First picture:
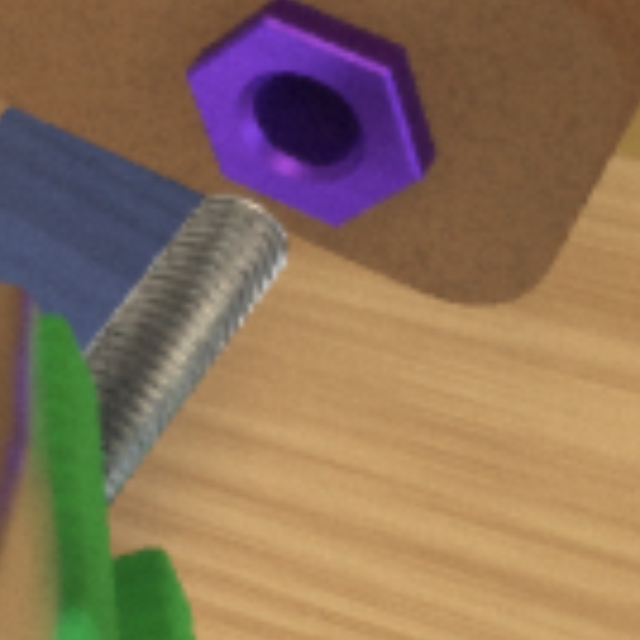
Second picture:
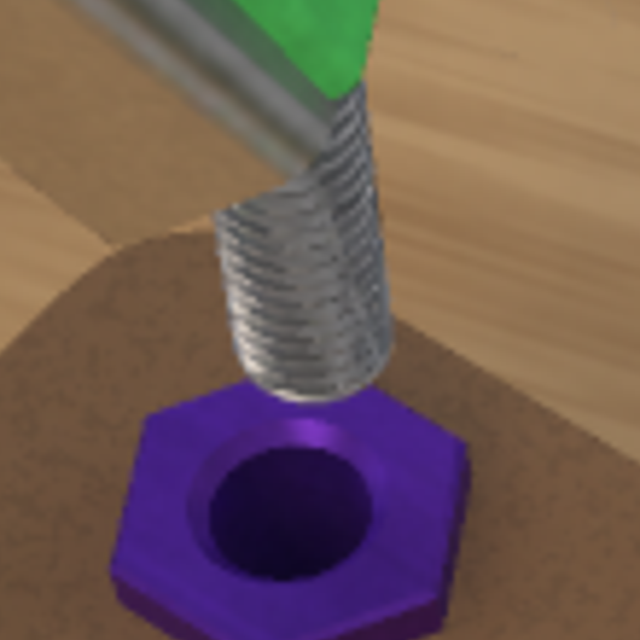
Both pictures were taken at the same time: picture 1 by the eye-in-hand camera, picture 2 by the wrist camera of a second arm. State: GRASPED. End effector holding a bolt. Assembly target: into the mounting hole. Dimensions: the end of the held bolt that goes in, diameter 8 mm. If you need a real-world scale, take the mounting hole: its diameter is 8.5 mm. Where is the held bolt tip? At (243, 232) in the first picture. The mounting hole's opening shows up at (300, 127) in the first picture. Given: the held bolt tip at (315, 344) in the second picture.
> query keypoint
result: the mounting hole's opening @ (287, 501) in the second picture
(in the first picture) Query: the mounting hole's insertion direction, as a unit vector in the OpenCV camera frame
[0.50, -0.66, 0.56]

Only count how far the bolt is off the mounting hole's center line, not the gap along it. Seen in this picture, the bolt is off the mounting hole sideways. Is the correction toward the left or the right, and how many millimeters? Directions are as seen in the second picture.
Toward the left, 3.1 mm

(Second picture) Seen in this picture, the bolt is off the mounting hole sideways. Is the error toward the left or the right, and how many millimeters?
Toward the right, 3.1 mm

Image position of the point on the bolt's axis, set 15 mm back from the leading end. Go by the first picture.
(145, 362)

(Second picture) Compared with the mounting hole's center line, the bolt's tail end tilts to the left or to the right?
Right

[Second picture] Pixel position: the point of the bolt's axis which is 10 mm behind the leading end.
(295, 205)

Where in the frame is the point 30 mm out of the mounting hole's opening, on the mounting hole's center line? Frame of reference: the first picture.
(120, 391)

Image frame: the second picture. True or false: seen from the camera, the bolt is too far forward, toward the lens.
False

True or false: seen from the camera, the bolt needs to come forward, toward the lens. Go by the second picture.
True

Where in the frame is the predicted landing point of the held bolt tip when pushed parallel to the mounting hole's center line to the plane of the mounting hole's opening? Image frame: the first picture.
(288, 164)

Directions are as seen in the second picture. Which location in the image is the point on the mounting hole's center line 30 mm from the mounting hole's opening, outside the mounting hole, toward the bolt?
(183, 78)

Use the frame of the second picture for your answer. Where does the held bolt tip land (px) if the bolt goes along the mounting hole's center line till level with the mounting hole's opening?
(338, 448)

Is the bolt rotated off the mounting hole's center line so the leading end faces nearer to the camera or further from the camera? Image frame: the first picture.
Nearer

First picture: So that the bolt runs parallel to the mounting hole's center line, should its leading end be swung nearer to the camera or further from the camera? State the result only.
Further
